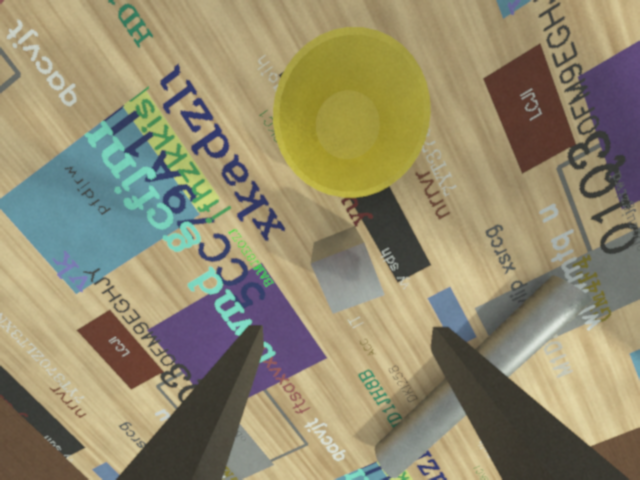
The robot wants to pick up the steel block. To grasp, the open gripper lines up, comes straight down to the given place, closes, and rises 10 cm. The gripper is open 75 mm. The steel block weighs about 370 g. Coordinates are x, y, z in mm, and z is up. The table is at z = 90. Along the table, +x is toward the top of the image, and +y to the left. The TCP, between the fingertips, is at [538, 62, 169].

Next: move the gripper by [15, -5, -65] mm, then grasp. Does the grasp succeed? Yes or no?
Yes

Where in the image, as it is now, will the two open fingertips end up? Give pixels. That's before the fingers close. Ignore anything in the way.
[291, 258] and [402, 258]

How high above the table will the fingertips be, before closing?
13 mm

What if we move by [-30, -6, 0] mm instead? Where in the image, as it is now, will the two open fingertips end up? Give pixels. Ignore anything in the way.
[279, 392] and [437, 394]

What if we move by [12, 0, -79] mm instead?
[287, 257] and [390, 257]
